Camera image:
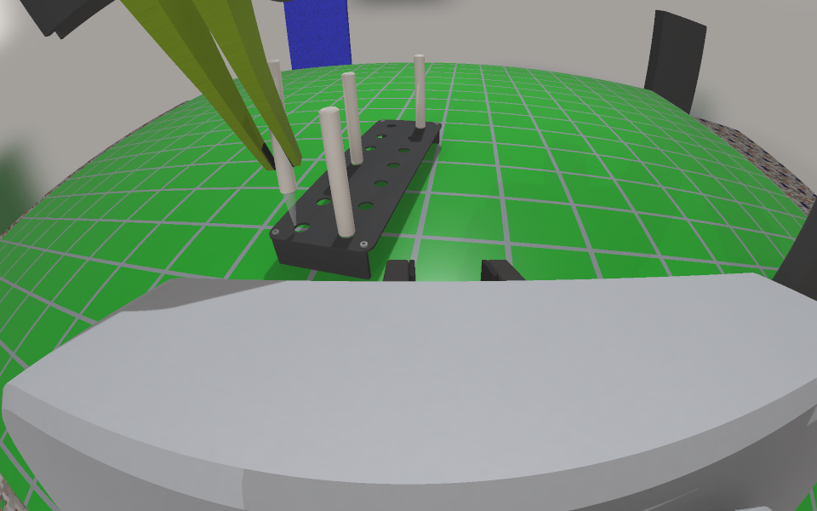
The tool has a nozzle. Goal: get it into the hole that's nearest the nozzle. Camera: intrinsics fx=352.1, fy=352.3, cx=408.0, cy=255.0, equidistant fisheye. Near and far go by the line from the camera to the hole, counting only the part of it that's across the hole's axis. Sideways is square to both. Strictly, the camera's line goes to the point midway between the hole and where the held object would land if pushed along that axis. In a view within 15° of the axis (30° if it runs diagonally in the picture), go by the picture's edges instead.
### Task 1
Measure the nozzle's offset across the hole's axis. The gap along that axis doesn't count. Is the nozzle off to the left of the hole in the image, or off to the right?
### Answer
It's off to the left.

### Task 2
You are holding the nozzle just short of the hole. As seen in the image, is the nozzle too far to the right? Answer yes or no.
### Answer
No

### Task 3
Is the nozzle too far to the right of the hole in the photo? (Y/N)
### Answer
N

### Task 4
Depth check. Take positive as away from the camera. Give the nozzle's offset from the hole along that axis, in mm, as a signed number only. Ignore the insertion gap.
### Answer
-2.3

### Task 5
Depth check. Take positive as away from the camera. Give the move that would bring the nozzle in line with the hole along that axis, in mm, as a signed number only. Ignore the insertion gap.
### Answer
+2.3

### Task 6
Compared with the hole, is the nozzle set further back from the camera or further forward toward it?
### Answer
Further forward

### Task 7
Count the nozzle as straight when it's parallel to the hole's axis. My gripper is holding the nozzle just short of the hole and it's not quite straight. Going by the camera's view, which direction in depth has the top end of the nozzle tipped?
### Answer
Away from the camera

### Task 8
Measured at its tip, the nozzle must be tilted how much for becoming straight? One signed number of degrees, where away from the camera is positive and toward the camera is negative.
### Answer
+3°

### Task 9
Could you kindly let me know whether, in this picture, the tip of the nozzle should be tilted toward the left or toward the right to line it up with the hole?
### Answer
The tip should be tilted toward the right.

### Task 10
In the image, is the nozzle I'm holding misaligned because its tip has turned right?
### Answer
No

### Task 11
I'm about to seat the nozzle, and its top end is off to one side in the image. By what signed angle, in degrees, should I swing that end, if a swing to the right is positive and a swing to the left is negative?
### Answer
-3°
